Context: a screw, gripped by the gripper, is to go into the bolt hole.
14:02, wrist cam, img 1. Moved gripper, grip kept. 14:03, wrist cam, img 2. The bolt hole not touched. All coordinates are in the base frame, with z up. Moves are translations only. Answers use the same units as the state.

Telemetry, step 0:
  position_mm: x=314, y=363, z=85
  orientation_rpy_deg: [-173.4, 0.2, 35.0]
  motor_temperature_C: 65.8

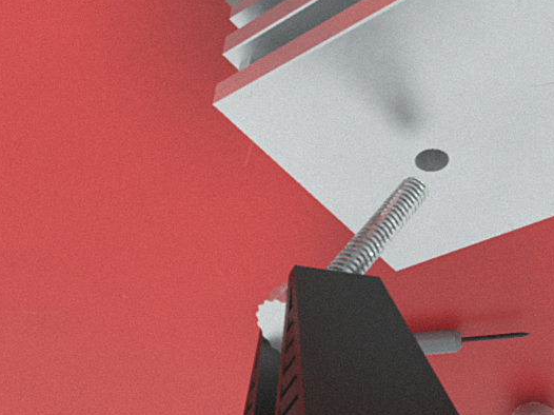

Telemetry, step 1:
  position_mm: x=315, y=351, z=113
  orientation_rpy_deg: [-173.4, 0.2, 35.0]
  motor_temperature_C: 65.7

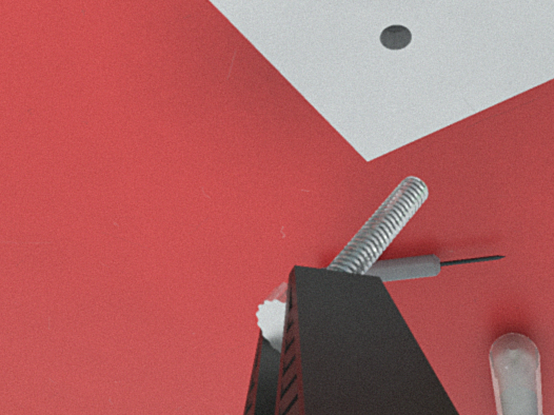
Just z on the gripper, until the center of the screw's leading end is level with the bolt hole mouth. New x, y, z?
x=315, y=351, z=76
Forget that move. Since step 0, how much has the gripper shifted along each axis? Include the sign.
x=1, y=-12, z=28
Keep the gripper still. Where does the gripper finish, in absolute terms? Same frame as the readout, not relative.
x=315, y=351, z=113
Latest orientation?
[-173.4, 0.2, 35.0]
